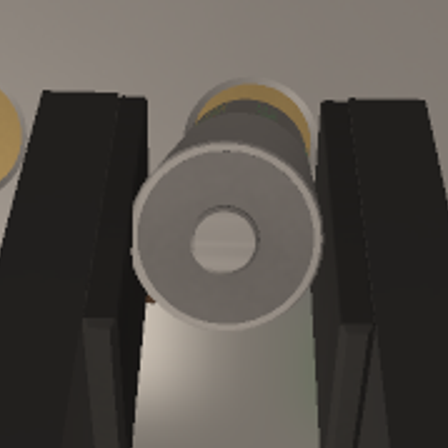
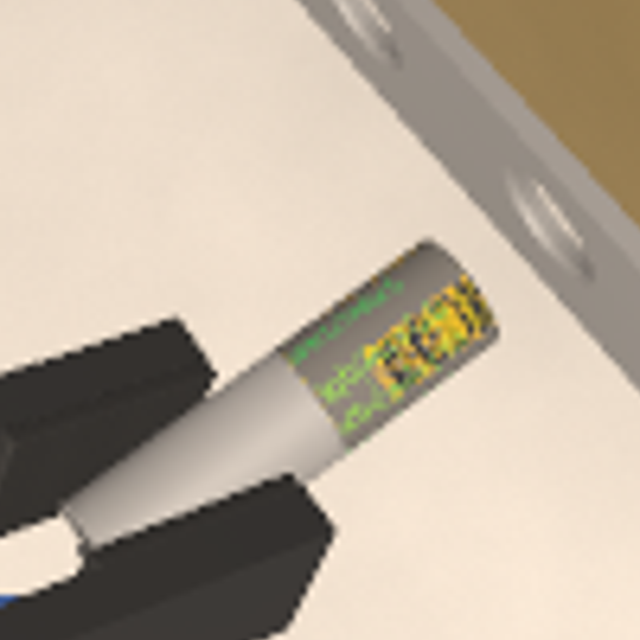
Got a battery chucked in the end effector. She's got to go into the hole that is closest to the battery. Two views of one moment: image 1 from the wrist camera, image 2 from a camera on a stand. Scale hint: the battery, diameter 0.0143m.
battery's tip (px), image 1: [245, 160]
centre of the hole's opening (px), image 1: [250, 144]
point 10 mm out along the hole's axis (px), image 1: [249, 152]
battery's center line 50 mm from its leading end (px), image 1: [225, 238]
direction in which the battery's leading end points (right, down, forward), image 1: [0.03, -0.01, 1.00]
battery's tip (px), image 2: [463, 287]
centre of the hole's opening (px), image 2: [548, 224]
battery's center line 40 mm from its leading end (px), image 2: [173, 503]
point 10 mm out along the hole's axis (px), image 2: [478, 275]
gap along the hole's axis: 12 mm
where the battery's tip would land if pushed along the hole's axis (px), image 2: [550, 224]
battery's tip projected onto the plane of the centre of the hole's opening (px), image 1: [247, 149]
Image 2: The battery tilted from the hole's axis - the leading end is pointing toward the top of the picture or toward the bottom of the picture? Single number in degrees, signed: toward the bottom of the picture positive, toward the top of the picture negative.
-1
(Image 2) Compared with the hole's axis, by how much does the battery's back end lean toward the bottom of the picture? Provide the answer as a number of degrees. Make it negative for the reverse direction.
1
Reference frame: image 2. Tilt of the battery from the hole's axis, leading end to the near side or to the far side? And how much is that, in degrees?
0 degrees
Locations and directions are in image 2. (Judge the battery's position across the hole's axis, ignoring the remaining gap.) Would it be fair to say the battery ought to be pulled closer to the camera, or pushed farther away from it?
pushed
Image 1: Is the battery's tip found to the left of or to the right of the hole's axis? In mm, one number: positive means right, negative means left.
0
